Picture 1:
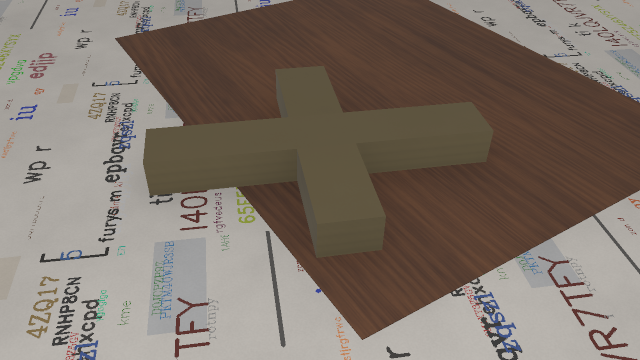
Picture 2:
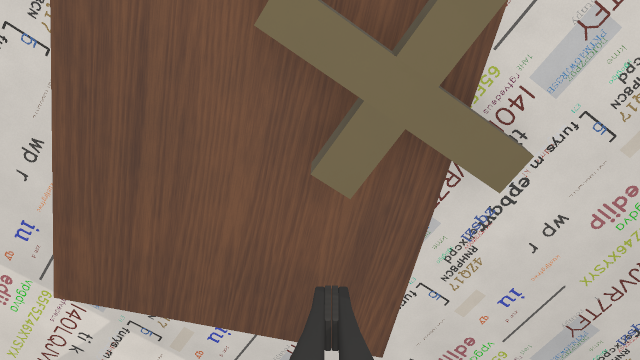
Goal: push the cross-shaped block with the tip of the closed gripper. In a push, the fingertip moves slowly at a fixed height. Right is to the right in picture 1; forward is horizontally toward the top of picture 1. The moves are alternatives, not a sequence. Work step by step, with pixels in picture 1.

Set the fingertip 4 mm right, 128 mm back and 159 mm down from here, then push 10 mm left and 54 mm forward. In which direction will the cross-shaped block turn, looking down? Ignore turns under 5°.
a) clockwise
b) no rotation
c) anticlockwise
Center of mass: (320, 145)
Path: (354, 275) to (327, 189)
Looking along the push, its line passes 2 mm left of the center of mass.
That leaves almost no lever to turn it.
Answer: b

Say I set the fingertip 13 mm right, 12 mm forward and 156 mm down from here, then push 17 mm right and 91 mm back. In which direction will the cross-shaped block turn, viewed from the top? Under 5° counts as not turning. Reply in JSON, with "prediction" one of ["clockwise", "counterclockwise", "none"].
Center of mass: (320, 145)
Path: (357, 93) to (405, 193)
Looking along the push, its line passes 32 mm left of the center of mass.
Pushing on the left turns it clockwise.
Answer: {"prediction": "clockwise"}

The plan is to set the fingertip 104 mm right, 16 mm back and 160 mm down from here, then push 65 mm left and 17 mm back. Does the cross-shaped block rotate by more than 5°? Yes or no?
Center of mass: (320, 145)
Path: (525, 126) to (410, 142)
Looking along the push, its line passes 1 mm left of the center of mass.
That leaves almost no lever to turn it.
Answer: No

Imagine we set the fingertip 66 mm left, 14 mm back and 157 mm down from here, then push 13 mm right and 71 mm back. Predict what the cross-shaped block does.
Center of mass: (320, 145)
Path: (216, 116) to (223, 199)
Looking along the push, its line passes 50 mm right of the center of mass.
Pushing on the right turns it counterclockwise.
Answer: It slides, and turns counterclockwise by about 30° (seen from above).

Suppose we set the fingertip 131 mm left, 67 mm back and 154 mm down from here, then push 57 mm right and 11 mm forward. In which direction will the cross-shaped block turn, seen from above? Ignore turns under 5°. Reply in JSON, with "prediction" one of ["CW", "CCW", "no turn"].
Center of mass: (320, 145)
Path: (61, 167) to (186, 156)
The line of the push goes through the center of mass.
That leaves almost no lever to turn it.
Answer: {"prediction": "no turn"}
